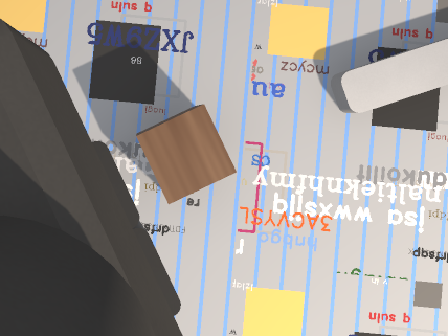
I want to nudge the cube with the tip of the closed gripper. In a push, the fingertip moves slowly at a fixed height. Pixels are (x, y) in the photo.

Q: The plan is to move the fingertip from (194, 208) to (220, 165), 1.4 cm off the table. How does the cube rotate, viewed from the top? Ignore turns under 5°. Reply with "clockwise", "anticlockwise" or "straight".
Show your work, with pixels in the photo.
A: In the photo, it goes mostly up.
The center of mass is at (182, 151).
The push's line passes right of the center of mass.
Pushing up, right of the center of mass, turns it counterclockwise.
Answer: anticlockwise
